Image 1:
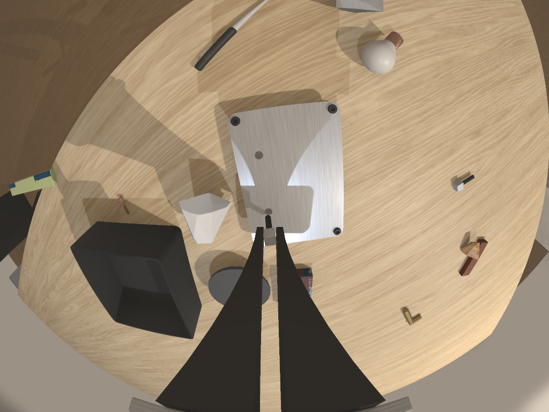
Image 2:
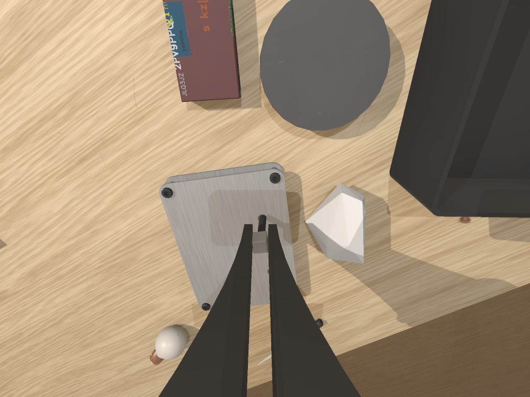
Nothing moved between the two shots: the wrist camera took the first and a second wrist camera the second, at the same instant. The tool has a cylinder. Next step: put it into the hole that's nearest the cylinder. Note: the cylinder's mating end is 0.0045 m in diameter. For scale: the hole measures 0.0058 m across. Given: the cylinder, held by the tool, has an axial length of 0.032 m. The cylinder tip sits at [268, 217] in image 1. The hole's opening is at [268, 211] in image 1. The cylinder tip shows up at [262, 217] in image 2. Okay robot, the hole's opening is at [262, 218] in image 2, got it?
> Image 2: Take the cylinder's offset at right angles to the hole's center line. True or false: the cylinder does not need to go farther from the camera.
False
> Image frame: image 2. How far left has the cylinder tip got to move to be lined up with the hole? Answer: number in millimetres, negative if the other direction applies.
0.4
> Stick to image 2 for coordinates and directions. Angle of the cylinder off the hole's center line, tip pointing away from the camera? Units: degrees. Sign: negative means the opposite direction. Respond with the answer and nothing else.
0
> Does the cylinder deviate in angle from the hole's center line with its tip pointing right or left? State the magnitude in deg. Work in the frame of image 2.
right, 3 degrees
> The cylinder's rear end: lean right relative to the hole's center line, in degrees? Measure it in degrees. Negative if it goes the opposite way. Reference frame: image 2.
-3
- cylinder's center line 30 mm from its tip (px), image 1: [270, 239]
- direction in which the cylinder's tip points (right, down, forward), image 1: [-0.07, -0.45, 0.89]
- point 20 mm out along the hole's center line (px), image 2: [262, 236]
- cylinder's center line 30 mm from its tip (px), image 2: [260, 245]
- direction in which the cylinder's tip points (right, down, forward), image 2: [0.04, -0.44, 0.89]
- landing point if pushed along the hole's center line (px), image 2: [262, 214]
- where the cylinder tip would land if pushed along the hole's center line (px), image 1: [268, 214]
